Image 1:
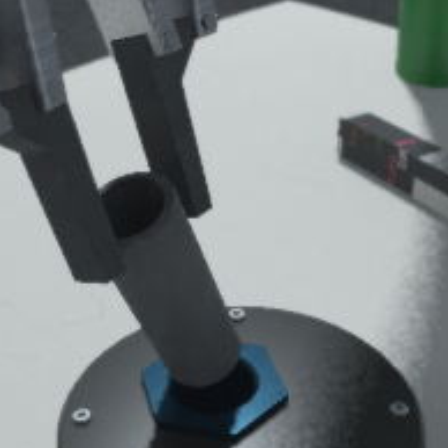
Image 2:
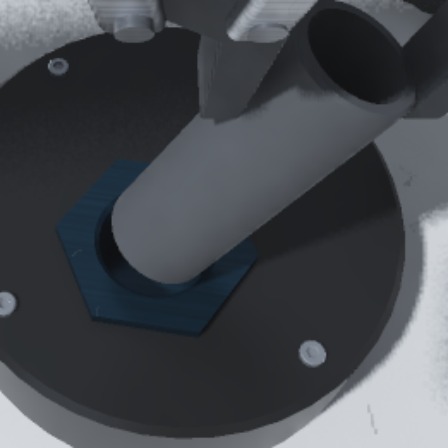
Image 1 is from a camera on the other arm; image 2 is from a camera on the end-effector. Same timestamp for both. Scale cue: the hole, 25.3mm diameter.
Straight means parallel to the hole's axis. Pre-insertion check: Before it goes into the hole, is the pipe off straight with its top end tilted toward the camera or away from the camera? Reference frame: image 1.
Its top end is tilted 19° toward the camera.
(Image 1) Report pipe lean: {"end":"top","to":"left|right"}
{"end":"top","to":"left"}
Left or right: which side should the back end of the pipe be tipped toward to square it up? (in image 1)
Right
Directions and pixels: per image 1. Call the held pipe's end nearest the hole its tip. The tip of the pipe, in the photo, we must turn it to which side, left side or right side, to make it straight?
left
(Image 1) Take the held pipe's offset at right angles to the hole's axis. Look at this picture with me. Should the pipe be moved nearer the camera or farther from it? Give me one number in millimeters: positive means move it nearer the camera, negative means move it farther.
+2 mm
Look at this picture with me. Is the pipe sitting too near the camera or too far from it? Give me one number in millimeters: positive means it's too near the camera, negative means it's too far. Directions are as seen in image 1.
-2 mm
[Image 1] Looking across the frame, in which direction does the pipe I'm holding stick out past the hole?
To the left.
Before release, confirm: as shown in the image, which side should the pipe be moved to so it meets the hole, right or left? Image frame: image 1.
Right
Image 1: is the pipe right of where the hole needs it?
no
